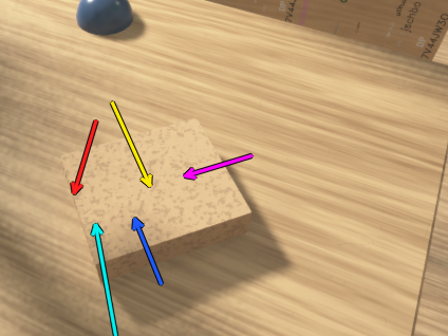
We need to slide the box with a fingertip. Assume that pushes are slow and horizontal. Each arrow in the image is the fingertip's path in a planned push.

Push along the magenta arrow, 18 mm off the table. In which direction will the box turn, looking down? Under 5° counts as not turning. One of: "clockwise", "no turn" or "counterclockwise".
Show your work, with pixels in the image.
The push goes from (251, 155) to (185, 175).
In the image, it goes mostly left.
The center of mass is at (152, 193). Projected to the push's height, it's at (152, 186).
The push's line passes through the center of mass.
Pushing left, through the center of mass, slides it with almost no turn.
Answer: no turn
